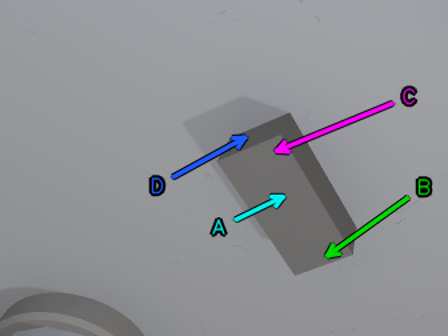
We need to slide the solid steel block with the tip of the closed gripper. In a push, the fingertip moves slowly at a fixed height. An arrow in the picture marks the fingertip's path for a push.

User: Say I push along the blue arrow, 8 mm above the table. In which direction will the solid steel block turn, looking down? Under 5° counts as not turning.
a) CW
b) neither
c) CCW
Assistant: a
